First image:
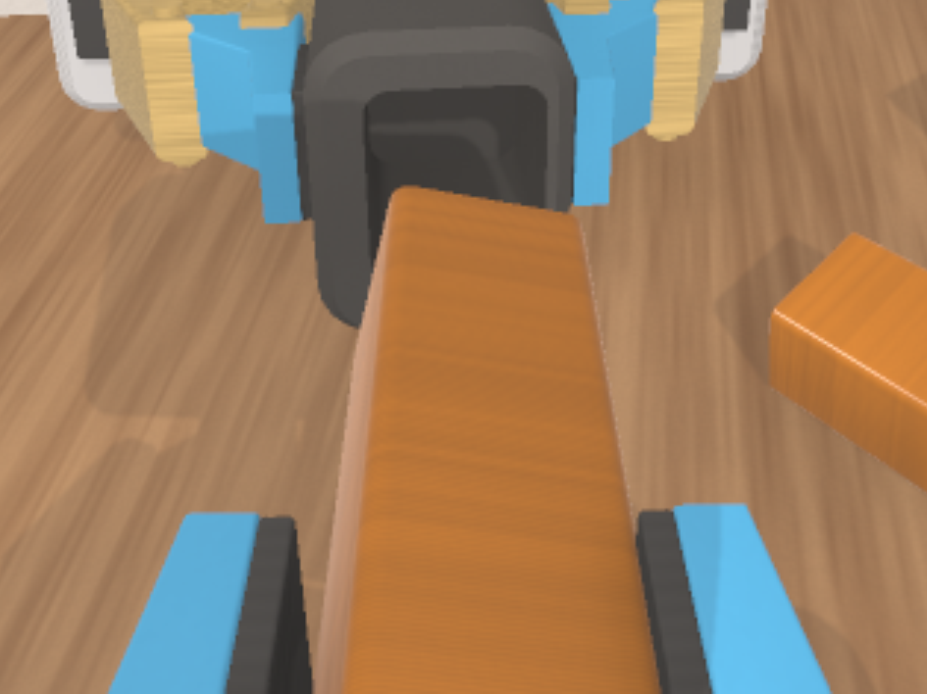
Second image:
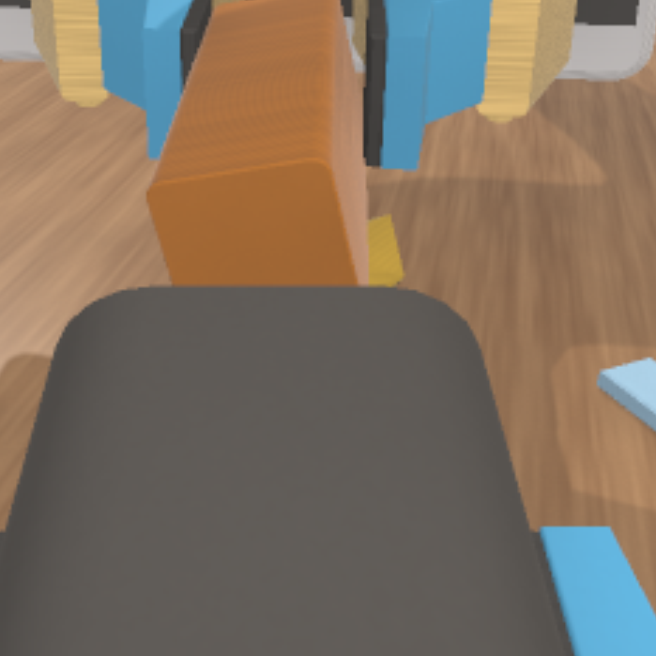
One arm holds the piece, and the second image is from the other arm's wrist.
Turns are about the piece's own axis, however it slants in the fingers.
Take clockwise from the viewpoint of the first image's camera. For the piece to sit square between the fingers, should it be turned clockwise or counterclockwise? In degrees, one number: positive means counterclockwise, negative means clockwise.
13

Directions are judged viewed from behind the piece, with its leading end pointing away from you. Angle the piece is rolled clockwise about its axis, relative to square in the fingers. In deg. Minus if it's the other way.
13

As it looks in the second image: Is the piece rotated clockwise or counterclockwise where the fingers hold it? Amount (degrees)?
13° counterclockwise

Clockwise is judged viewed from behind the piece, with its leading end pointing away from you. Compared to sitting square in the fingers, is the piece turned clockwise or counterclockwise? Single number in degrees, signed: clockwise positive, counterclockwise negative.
13
